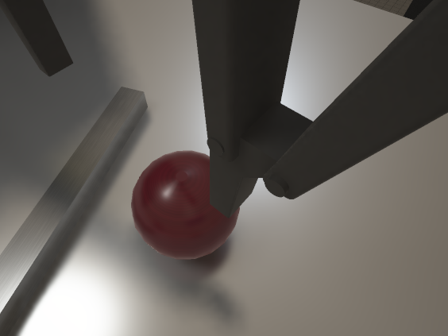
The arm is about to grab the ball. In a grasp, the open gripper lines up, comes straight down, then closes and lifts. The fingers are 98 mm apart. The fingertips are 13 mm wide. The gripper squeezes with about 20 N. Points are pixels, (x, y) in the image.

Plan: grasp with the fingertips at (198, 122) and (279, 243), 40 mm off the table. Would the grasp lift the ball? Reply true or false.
false
